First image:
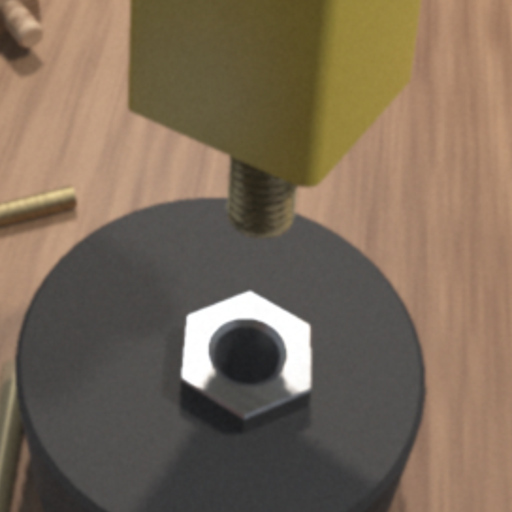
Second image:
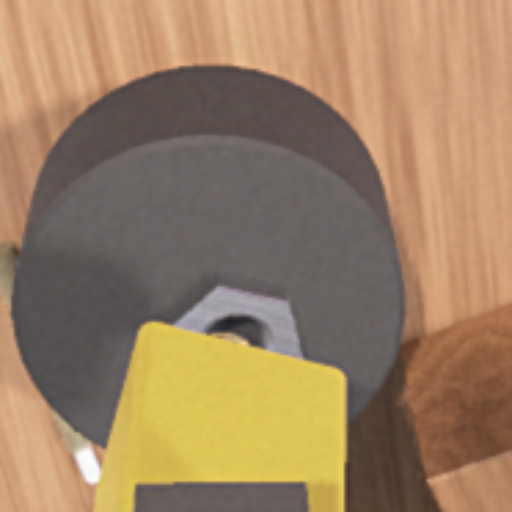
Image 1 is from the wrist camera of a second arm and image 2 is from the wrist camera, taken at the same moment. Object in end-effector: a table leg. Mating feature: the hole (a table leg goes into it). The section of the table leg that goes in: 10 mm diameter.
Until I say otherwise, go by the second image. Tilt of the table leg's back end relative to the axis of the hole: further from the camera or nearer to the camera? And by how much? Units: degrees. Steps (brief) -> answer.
If it were straight, the table leg would be seen about 32° from end-on
It's seen about 26° from end-on
Its back end leans 32 - 26 = 6° nearer to the camera, so its leading end points further from the camera
Answer: 6 deg nearer
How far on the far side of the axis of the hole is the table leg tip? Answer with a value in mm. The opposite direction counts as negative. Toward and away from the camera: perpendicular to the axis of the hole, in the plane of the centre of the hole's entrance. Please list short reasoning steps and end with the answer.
The second image: leading end at [223, 360], hole at [236, 345]
The first image: leading end at [260, 216], hole at [247, 351]
Let g be the gap along the axis, d the offset away from the second image's camera, and s the offset to the right in the second image
s ≈ -2.1 mm
In the second image it looks 2.2 mm out along the axis: 0.53 g + 0.85 d + 0.01 s = 2.2
In the first image it looks 19.7 mm out along the axis: 0.53 g - 0.84 d - 0.15 s = 19.7
Solving: g = 20.5 mm, d = -10.2 mm
Answer: -10.2
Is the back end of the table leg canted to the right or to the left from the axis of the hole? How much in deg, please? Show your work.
Leading end at [223, 360]
30 mm back along its center line: [215, 459]
If it were straight, that would be at [225, 480]
The difference has a component of 8.7 px to the left
At about 7.52 px/mm, that's 8.7 / 7.52 = 1.2 mm
Its back end leans asin(1.2 / 30) = 2° that way, so its leading end points to the right
Answer: 2 deg left
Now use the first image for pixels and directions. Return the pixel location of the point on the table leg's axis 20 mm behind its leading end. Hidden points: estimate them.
[268, 110]
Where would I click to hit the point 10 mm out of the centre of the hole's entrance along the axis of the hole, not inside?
[251, 315]
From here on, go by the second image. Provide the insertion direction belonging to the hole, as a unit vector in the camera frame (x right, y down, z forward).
[0.08, -0.57, 0.82]
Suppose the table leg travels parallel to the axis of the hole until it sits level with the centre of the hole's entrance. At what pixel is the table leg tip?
[222, 292]
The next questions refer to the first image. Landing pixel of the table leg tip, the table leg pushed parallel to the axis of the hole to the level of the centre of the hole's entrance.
[251, 296]
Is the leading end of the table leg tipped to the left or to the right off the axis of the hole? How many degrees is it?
1 deg right
